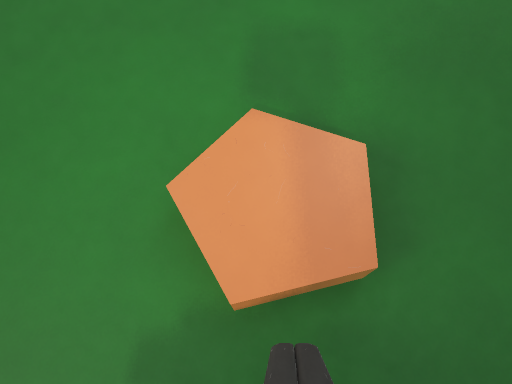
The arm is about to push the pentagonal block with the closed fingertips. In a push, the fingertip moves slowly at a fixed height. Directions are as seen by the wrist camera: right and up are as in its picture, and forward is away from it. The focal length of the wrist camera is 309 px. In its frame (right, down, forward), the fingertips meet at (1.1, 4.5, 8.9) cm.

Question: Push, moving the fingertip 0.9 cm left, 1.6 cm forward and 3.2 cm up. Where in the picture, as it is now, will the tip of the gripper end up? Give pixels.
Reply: (260, 231)

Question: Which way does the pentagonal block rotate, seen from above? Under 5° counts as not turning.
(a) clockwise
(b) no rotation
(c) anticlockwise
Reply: a

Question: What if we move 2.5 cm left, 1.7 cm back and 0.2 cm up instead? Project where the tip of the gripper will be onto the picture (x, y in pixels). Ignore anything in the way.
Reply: (195, 376)

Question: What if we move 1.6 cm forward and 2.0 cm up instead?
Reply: (288, 267)
